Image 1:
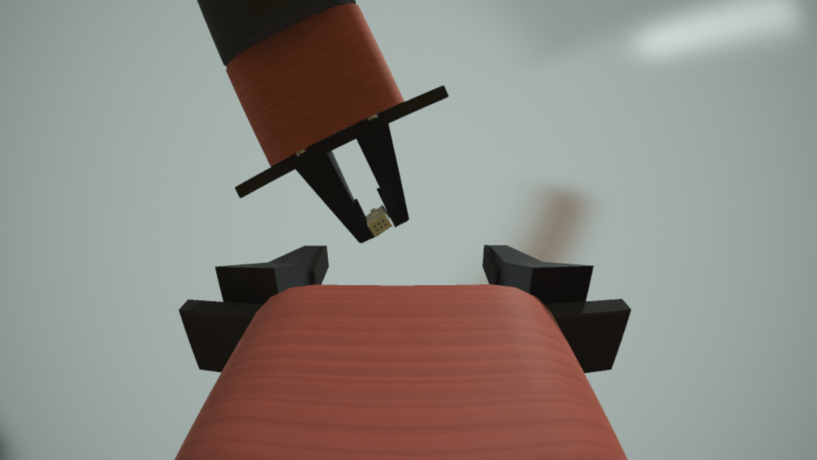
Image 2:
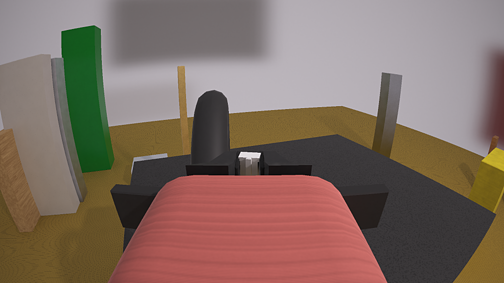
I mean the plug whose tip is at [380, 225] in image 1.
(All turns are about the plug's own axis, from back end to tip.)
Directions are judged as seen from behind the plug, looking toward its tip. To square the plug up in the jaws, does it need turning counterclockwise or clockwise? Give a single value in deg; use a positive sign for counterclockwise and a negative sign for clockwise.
8

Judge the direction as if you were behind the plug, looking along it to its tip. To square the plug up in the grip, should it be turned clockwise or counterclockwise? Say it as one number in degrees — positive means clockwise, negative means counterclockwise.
-8

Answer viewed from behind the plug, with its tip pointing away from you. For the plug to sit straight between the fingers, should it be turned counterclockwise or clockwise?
Counterclockwise
